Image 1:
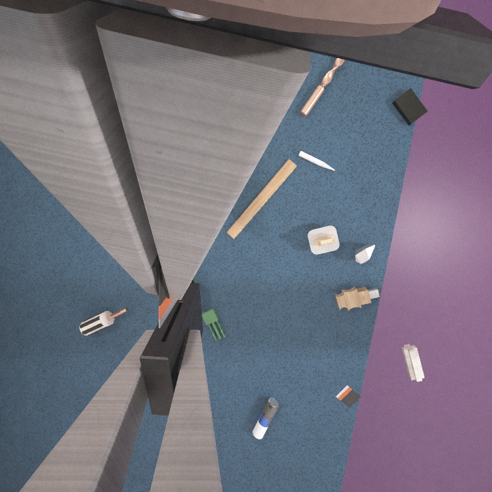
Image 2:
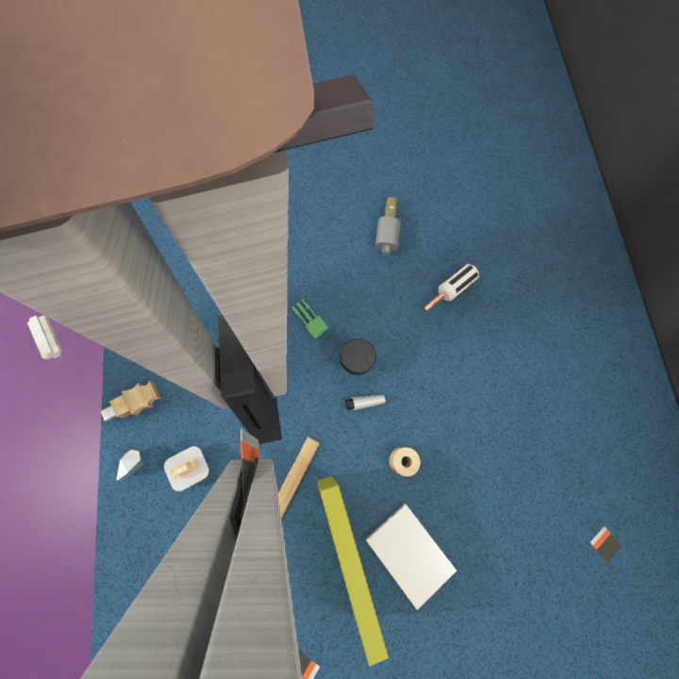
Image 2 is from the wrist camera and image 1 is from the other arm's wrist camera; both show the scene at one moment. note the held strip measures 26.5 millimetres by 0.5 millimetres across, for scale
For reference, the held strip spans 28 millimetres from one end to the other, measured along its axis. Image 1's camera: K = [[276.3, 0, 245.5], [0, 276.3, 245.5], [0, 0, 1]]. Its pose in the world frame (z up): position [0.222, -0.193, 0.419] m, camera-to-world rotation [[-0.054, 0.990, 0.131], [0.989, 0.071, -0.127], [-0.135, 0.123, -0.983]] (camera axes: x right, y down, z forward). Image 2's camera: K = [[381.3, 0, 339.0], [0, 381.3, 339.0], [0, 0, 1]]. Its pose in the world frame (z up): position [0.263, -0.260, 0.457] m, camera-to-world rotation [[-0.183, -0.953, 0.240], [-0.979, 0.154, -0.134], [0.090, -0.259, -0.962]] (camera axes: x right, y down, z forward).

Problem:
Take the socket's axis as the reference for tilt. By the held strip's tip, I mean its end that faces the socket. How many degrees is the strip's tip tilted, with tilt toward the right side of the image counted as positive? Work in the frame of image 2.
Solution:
2°
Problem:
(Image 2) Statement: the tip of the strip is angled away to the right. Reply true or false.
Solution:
true
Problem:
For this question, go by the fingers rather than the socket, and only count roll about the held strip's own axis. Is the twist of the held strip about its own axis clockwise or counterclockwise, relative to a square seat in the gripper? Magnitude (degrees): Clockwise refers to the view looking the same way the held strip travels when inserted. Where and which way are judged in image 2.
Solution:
0 deg
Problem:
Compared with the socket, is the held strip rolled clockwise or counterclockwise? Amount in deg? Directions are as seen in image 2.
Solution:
counterclockwise, 1 deg
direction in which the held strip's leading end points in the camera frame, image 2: [-0.14, -0.91, 0.39]
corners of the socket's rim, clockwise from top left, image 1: [179, 301], [182, 301], [164, 341], [160, 341]
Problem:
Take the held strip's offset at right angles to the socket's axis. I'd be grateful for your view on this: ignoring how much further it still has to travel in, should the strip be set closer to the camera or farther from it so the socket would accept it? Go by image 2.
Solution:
farther
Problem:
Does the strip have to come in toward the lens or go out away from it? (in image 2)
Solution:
out
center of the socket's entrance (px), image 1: [172, 319]
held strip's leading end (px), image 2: [250, 434]
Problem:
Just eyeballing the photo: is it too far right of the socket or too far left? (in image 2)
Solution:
It's too far left.
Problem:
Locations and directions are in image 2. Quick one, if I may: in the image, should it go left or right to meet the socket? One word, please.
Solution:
right
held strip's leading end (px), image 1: [169, 311]
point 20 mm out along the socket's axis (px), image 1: [168, 284]
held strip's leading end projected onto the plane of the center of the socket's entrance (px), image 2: [248, 415]
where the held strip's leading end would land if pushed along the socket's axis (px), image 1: [171, 325]
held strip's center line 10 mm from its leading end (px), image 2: [251, 462]
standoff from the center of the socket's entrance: 8 mm
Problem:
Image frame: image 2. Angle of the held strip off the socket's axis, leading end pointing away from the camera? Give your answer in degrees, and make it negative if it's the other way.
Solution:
-10
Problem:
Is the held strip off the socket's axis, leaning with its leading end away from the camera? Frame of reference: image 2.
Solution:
no
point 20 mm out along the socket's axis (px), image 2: [256, 468]
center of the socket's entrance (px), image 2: [252, 418]
